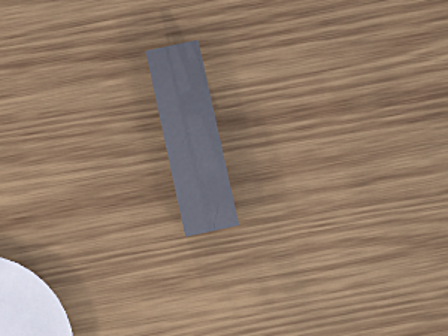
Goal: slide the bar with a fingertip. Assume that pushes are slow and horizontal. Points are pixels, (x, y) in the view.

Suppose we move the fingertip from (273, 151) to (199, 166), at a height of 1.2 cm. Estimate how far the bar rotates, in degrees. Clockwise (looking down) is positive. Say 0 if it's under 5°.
17
